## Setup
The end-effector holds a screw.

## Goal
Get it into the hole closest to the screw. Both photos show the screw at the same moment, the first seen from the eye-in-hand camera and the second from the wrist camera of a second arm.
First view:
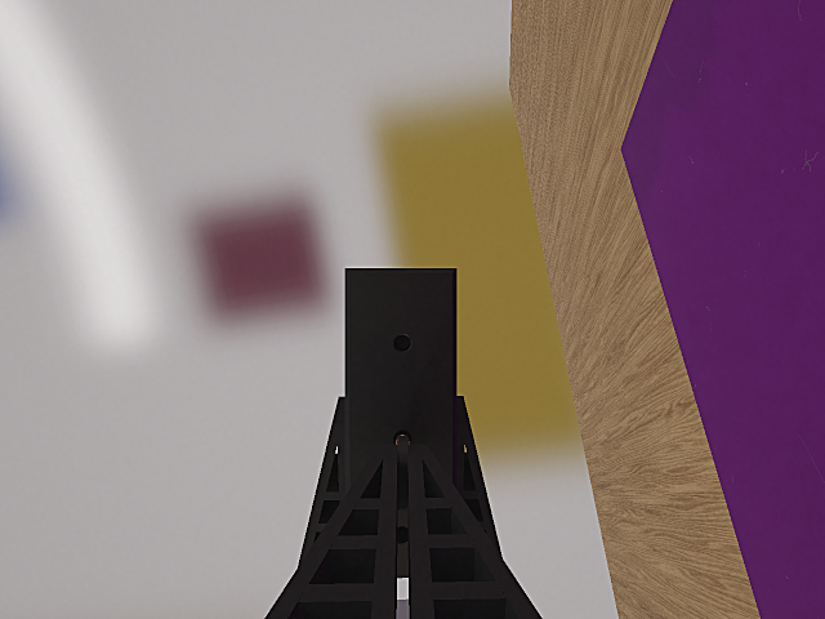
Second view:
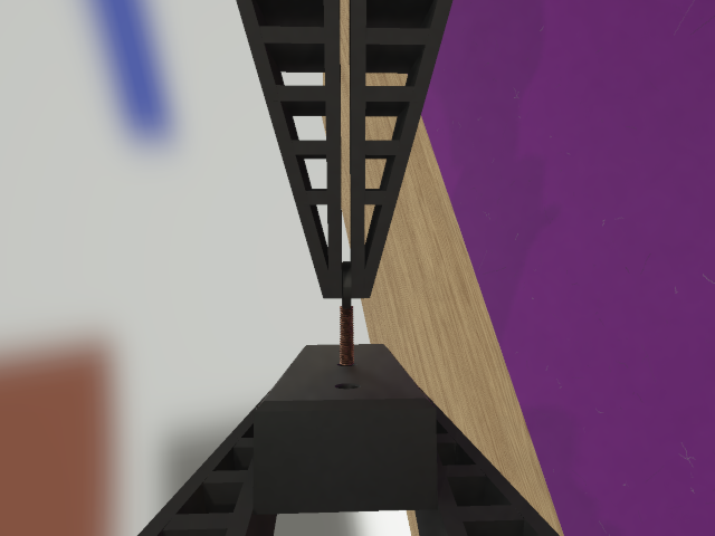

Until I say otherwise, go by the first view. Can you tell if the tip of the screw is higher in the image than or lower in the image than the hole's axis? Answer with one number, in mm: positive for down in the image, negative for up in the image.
0
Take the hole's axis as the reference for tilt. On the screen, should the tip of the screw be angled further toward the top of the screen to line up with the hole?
No
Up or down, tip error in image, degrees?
Up 5°
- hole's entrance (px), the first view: [402, 439]
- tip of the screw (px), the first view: [402, 440]
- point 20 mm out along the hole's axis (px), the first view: [402, 460]
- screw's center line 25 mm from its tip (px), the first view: [402, 478]
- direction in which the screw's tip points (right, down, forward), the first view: [-0.03, -0.09, 1.00]
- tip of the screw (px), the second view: [346, 363]
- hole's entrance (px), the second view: [346, 364]
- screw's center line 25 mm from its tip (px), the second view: [346, 271]
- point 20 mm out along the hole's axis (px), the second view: [346, 291]
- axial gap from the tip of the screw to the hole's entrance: 0 mm
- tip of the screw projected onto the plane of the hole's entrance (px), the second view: [346, 364]
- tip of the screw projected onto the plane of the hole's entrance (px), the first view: [402, 440]
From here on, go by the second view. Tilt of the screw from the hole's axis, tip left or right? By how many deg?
0°
